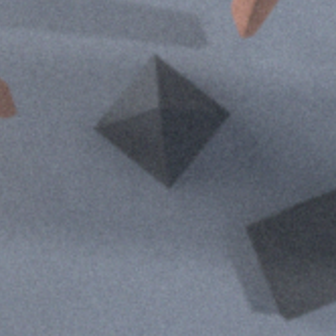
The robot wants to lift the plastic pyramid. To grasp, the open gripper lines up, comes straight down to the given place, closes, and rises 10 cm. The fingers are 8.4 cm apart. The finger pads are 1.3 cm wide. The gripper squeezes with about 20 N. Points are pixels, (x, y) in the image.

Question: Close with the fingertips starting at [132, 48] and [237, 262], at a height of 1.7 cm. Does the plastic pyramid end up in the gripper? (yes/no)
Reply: no
